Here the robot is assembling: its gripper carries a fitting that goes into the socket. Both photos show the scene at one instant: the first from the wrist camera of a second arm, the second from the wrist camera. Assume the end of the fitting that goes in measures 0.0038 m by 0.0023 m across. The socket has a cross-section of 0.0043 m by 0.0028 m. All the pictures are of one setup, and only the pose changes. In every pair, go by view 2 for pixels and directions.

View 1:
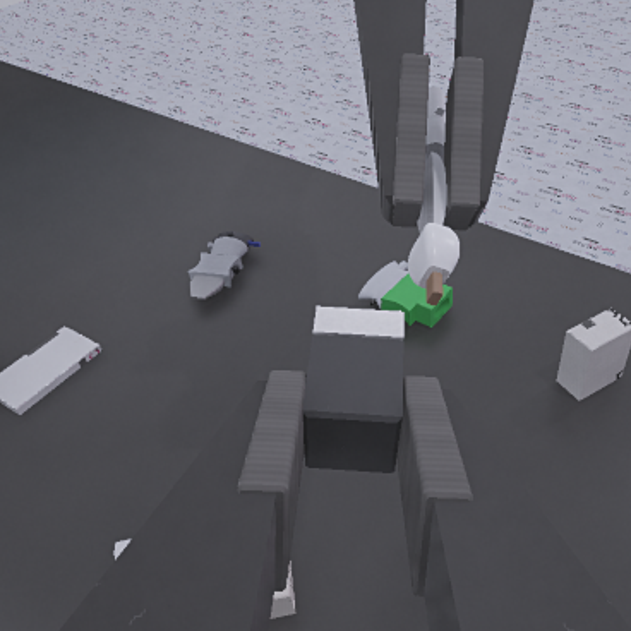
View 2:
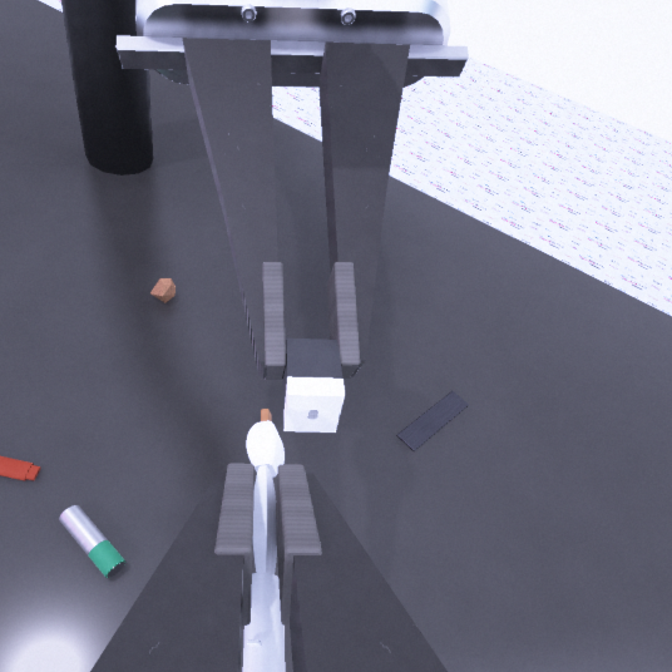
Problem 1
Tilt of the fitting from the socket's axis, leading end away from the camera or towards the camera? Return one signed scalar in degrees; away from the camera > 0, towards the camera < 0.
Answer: 0.0
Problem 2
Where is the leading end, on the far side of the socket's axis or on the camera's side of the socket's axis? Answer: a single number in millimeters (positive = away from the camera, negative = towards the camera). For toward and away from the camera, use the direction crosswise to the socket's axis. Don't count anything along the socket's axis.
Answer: -8
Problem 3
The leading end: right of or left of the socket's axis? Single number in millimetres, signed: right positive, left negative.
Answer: -13
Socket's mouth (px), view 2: [313, 414]
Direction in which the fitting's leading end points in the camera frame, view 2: [-0.01, -0.78, 0.63]
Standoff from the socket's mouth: 5 mm

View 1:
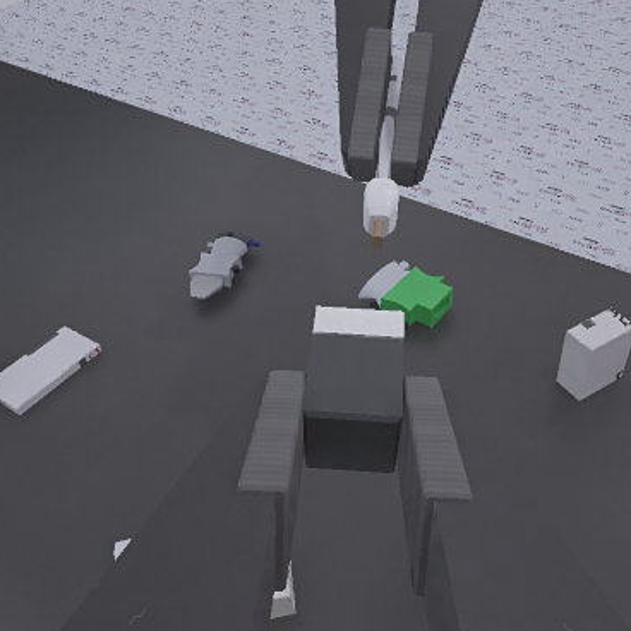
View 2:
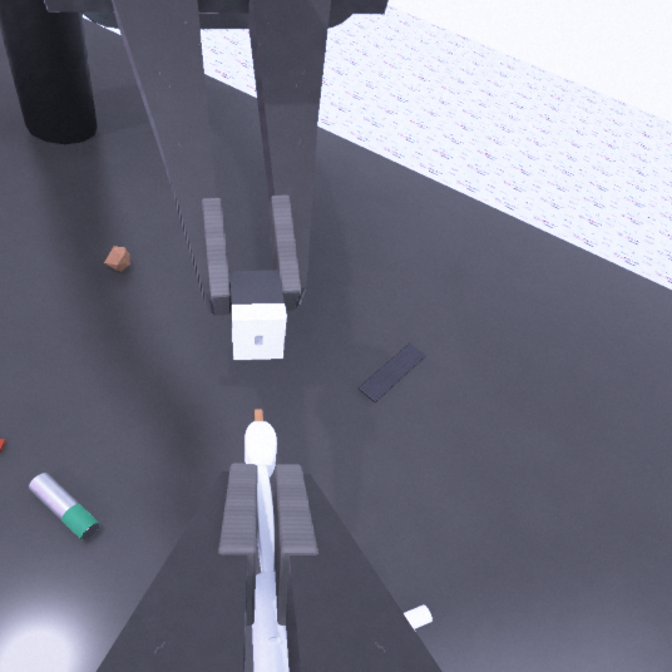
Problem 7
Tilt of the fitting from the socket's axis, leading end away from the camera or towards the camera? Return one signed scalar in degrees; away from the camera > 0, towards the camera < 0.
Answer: 3.0
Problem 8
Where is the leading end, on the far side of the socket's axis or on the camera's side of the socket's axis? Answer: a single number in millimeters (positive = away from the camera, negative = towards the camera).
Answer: 0
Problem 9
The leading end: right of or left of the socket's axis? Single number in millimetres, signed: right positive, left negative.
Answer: -2
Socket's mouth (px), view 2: [259, 340]
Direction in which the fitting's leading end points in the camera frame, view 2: [-0.08, -0.77, 0.63]
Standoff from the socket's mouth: 29 mm

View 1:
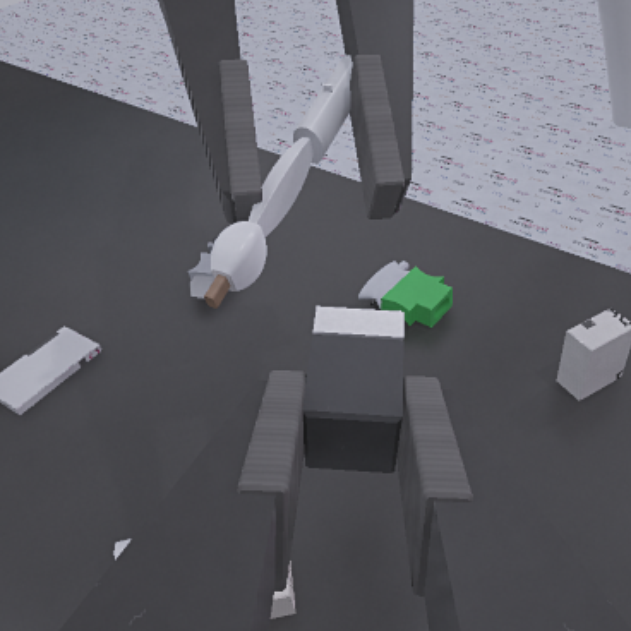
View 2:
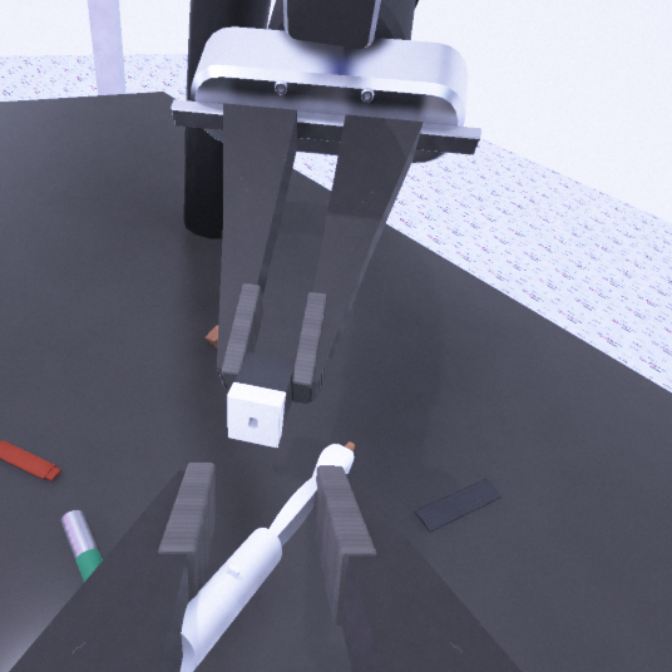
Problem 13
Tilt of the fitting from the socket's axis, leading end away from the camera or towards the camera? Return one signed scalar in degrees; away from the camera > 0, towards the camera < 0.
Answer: 10.1
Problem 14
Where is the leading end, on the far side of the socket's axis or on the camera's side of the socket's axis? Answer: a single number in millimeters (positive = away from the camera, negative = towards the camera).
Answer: -5
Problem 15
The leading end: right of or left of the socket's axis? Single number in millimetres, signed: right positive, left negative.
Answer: 29
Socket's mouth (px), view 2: [253, 423]
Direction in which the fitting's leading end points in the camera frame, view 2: [0.49, -0.39, 0.78]
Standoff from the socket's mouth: 5 mm

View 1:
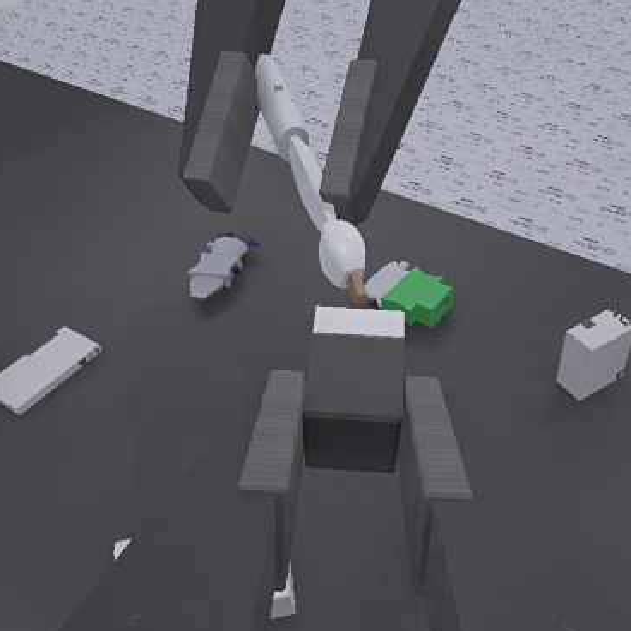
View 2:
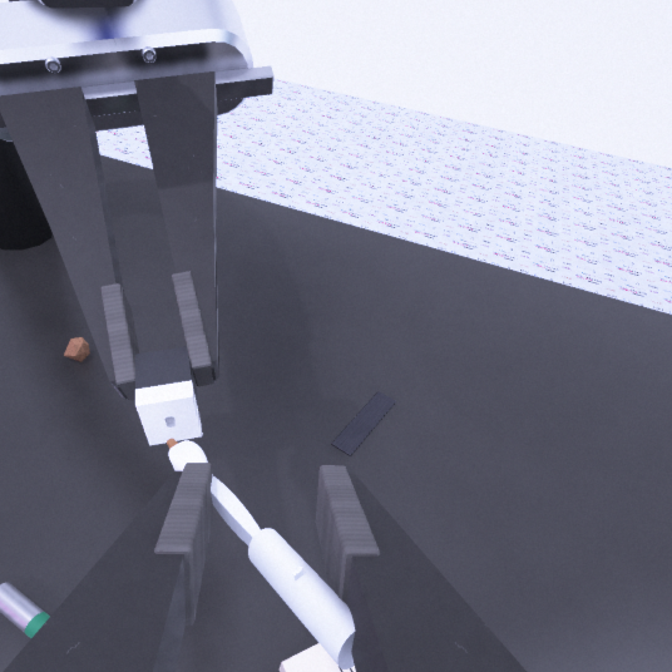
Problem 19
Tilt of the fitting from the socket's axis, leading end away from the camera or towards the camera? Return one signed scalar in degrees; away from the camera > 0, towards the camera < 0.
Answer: 15.5
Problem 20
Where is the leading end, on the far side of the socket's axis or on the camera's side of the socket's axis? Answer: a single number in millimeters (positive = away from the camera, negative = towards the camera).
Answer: -1
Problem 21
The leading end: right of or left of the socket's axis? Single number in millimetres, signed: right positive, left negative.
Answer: 0
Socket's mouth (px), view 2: [170, 422]
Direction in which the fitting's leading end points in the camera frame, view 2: [-0.58, -0.42, 0.70]
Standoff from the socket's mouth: 10 mm
